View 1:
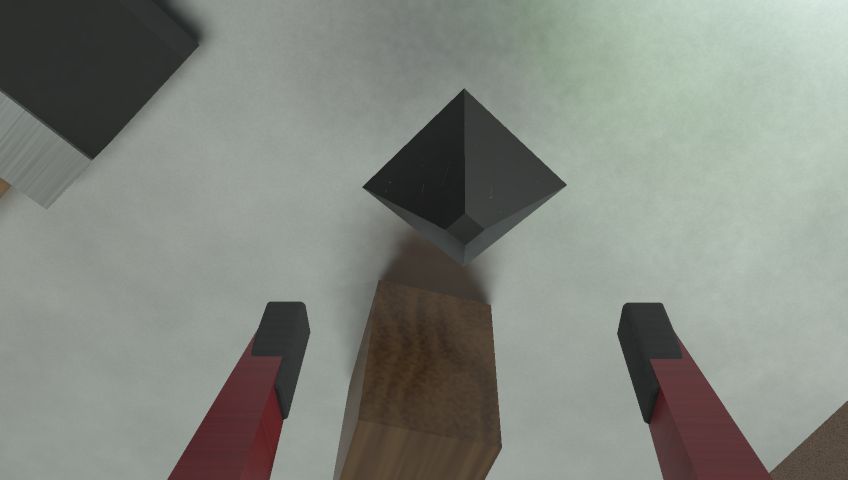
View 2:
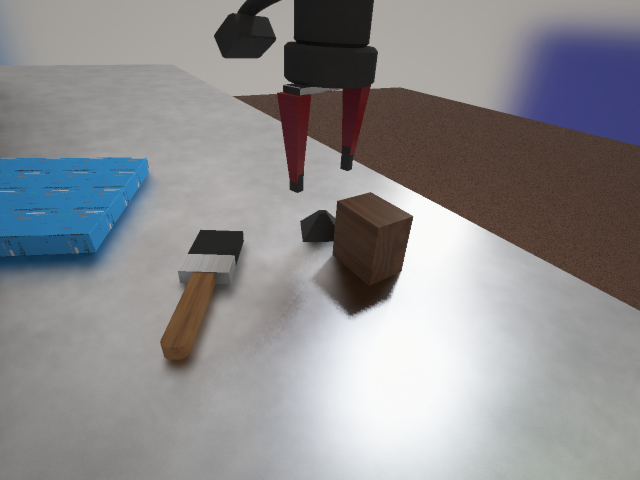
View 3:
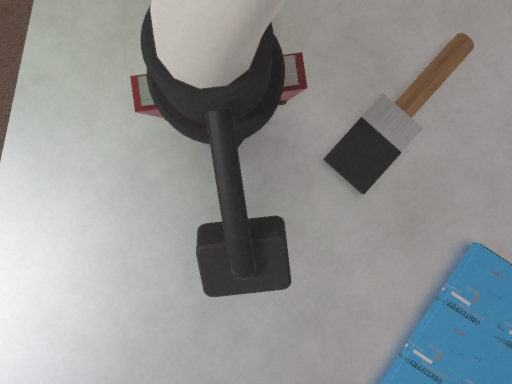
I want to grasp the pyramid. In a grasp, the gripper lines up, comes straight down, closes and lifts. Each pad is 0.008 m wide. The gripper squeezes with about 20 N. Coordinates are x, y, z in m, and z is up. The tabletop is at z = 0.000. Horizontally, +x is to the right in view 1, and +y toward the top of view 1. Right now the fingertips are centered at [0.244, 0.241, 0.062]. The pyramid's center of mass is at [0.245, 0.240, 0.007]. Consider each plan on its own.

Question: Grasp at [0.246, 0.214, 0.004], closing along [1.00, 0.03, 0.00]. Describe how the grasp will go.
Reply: It slips out of the fingers as they lift.

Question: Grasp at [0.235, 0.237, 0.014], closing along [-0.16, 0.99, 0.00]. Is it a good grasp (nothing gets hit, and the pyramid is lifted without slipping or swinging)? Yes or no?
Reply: No
